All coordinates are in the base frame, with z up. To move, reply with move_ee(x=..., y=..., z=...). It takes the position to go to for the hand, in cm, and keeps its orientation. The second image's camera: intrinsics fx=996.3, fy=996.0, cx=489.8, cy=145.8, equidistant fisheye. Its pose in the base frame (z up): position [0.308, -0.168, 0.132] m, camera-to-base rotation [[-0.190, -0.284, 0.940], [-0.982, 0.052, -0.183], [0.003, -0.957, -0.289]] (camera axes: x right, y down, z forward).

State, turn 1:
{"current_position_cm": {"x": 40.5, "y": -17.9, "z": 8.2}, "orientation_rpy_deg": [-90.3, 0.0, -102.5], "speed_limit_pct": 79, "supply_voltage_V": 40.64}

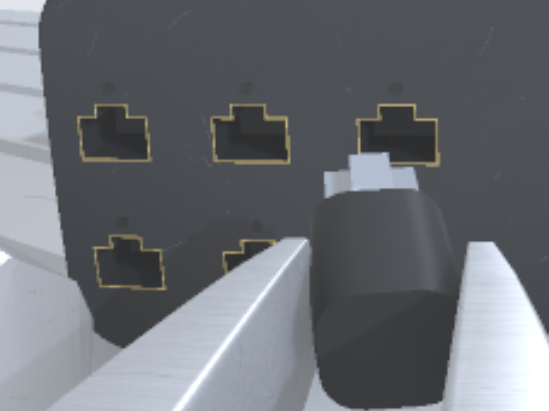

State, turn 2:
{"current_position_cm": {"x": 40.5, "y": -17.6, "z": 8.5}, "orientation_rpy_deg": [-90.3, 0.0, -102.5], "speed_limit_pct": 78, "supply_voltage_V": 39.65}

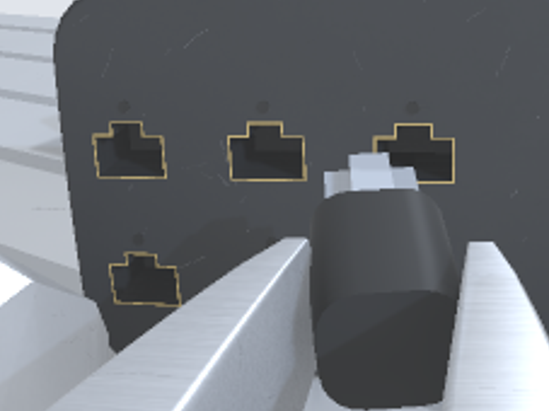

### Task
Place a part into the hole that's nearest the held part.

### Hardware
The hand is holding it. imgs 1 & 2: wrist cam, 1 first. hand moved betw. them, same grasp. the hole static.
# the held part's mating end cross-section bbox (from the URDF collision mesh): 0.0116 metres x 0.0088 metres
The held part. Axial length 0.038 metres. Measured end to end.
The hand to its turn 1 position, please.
move_ee(x=40.5, y=-17.9, z=8.2)

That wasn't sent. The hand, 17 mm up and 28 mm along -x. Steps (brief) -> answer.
Now at {"x": 40.5, "y": -17.6, "z": 8.5}
Move by {"x": -2.8, "y": 0.0, "z": 1.7}
x: 40.5 - 2.8 = 37.7
y: -17.6 + 0.0 = -17.6
z: 8.5 + 1.7 = 10.2
Final answer: move_ee(x=37.7, y=-17.6, z=10.2)
